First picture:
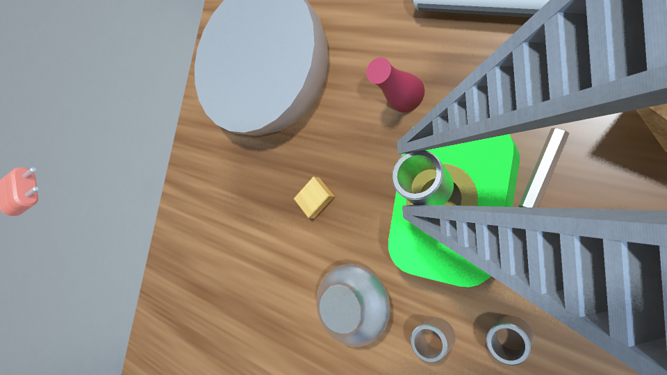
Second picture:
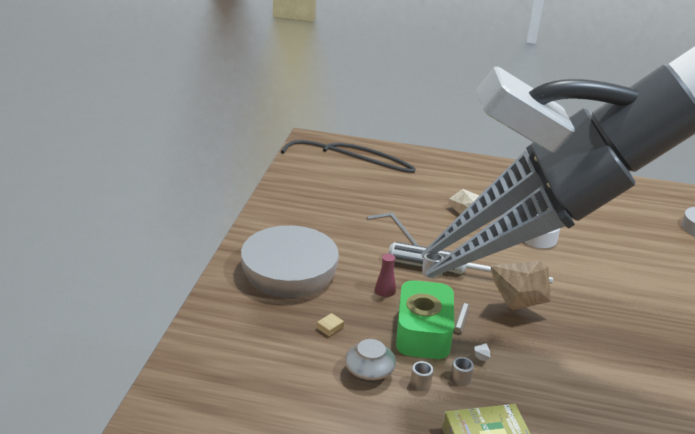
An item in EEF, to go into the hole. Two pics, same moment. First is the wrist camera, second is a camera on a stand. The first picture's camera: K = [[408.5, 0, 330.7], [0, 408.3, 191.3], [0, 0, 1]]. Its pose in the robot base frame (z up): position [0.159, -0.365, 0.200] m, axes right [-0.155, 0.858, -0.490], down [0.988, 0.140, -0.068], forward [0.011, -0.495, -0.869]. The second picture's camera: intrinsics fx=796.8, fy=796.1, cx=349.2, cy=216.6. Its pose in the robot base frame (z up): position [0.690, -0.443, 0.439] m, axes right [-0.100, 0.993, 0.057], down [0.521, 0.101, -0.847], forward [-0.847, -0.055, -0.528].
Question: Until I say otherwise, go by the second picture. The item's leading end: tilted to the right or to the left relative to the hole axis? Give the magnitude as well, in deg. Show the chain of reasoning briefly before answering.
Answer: Leading end at x=432, y=274
10 mm back along its center line: x=433, y=263
If it were straight, that would be at x=433, y=264
The difference has a component of 0.3 px to the left
At about 1.23 px/mm, that's 0.3 / 1.23 = 0.2 mm
Its rear end leans asin(0.2 / 10) = 1° that way, so its leading end points to the right
Answer: 1 degree right
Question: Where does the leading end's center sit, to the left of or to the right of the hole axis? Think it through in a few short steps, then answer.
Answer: Leading end at x=432, y=274, hole at x=424, y=304
Gap along the axis ≈ 28.8 mm
Pushed straight in, it lands at x=428, y=302
Its miss has a component of 3.7 px to the right
Scale that way ≈ 1.2 px/mm
Offset = 3.7 / 1.2 = 3.1 mm
Answer: right
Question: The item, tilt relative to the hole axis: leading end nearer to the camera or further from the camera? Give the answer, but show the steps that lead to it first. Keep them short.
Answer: If it were straight, the item would be seen about 55° from end-on
It's seen about 65° from end-on
Its rear end leans 65 - 55 = 10° further from the camera, so its leading end points nearer to the camera
Answer: nearer
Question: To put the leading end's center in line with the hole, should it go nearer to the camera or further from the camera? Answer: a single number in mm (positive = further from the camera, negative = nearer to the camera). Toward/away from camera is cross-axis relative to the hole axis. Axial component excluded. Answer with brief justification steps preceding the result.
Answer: The second picture: leading end at x=432, y=274, hole at x=424, y=304
The first picture: leading end at x=429, y=186, hole at x=439, y=198
Let g be the gap along the axis, d the offset away from the second picture's camera, and s the offset to the right in the second picture
s ≈ 3.1 mm
In the second picture it looks 24.9 mm out along the axis: 0.79 g + 0.61 d = 24.9
In the first picture it looks -3.3 mm across the axis (down is positive): -1.0 d + 0.01 s = -3.3
Solving: g = 28.9 mm, d = 3.3 mm
Answer: -3.3
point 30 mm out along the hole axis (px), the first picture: x=417, y=194
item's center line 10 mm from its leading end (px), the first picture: x=421, y=179
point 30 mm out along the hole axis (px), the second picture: x=428, y=275
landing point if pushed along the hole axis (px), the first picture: x=448, y=192
